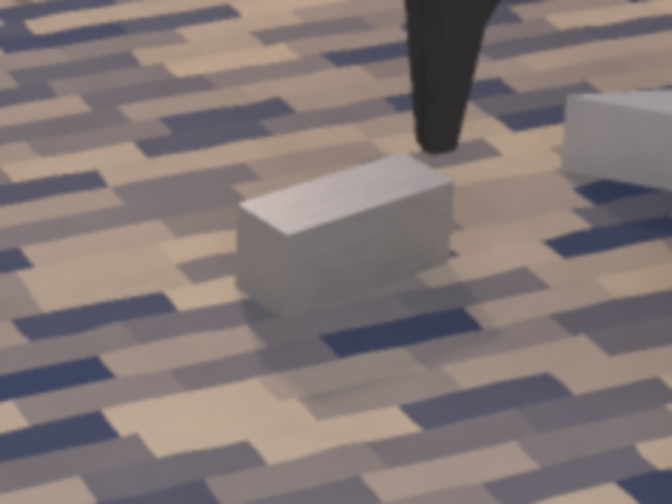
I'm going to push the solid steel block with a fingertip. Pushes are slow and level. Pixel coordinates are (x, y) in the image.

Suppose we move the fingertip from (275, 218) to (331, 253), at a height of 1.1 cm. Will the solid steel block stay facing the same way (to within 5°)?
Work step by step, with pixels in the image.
In the image, it goes mostly right.
The center of mass is at (344, 233). Projected to the push's height, it's at (344, 247).
The push's line passes below the center of mass.
Pushing right, below the center of mass, turns it counterclockwise.
Answer: No.
